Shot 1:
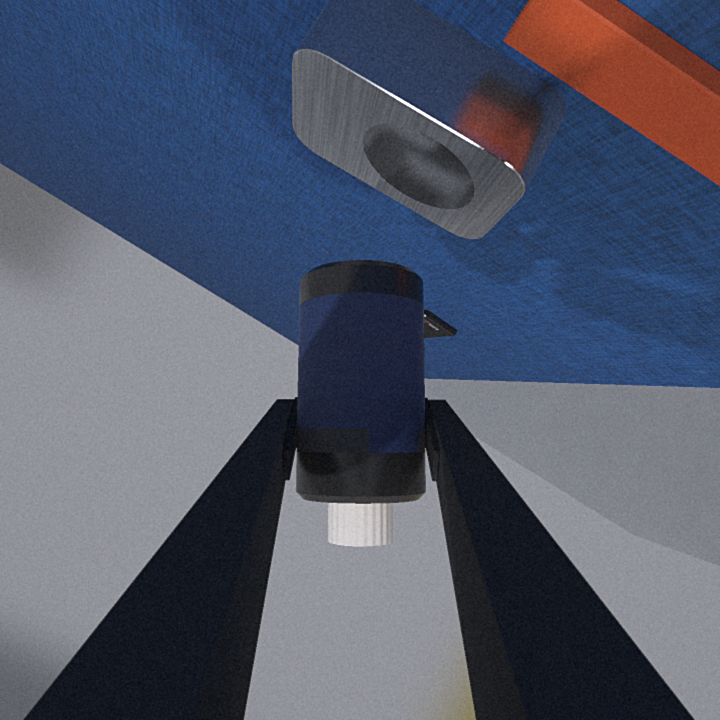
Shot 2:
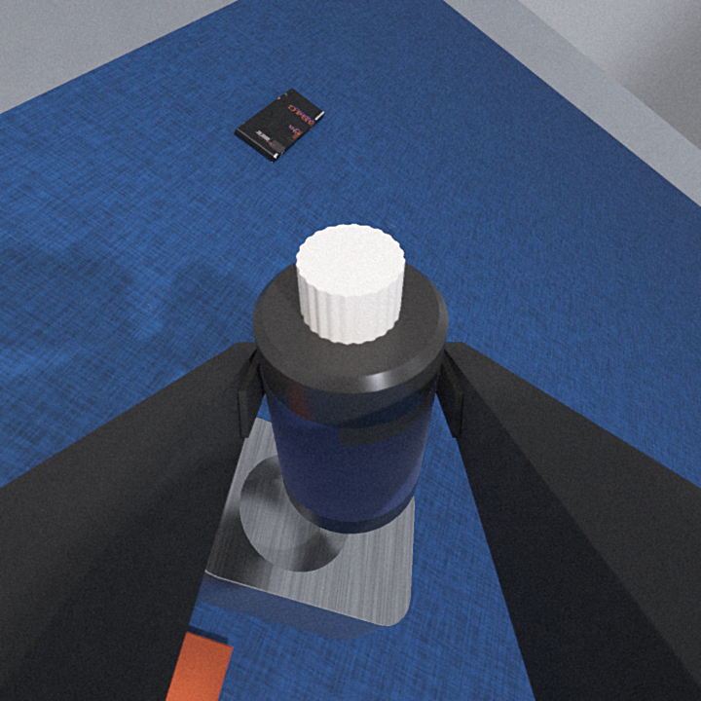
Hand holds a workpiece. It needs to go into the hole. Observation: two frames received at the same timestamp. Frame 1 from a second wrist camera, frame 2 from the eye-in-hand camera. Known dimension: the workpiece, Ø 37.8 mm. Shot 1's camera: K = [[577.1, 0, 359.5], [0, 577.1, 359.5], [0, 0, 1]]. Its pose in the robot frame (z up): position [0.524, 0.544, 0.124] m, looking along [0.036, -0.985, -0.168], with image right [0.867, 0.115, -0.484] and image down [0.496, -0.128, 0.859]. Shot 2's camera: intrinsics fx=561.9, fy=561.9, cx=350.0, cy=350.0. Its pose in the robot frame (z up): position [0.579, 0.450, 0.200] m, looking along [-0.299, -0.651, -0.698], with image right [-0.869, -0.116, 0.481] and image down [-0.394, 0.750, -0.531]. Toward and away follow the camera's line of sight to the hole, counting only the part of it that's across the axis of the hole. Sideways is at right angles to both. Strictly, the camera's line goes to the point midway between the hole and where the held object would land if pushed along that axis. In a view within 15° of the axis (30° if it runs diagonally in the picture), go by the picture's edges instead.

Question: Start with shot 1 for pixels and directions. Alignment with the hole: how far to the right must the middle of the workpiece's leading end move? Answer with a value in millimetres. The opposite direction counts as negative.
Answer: -2

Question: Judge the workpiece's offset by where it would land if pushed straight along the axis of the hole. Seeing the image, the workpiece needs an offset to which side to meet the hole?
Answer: The left

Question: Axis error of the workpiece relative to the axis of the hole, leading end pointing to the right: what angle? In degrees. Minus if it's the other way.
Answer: -29

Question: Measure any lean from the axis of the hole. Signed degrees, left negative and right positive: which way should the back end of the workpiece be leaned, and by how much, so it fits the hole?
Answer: -29°

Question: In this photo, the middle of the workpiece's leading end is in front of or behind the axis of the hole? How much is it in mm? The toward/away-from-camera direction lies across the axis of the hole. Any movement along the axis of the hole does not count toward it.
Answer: In front, 5 mm

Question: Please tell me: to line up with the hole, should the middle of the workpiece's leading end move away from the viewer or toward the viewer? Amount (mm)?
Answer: Away, 5 mm
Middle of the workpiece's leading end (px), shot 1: [361, 277]
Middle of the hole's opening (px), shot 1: [417, 169]
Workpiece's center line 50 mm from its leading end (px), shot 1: [361, 441]
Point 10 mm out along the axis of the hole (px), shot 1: [403, 194]
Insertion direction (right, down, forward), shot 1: [0.48, -0.86, 0.17]
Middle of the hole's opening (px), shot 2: [297, 509]
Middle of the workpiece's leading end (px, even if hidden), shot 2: [350, 471]
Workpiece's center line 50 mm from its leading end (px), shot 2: [350, 360]
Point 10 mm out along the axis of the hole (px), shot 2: [309, 499]
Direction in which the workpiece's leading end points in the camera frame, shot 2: [0.00, 0.64, 0.77]
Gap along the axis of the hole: 43 mm
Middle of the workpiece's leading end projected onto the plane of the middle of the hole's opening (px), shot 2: [289, 519]
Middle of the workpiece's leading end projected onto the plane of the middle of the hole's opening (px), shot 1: [425, 166]

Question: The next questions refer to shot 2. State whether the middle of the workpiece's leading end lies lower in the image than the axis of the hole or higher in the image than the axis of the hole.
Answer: Lower
